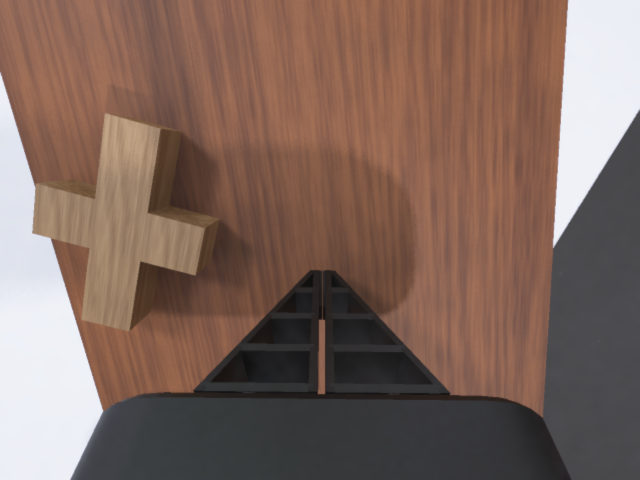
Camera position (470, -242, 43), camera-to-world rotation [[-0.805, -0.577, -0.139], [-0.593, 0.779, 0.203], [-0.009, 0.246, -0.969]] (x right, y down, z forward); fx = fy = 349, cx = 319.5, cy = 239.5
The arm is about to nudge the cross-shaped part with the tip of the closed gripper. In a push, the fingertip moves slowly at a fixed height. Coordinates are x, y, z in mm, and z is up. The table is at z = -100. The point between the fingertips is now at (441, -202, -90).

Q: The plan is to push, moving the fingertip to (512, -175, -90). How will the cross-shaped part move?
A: It slides along with almost no turn.

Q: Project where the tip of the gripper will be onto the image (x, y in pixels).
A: (135, 227)

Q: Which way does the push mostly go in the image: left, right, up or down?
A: left

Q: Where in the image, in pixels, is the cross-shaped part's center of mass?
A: (131, 225)

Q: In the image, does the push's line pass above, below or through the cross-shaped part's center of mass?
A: Through it

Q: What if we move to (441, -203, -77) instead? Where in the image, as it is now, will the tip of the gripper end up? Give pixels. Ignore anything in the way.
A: (323, 287)
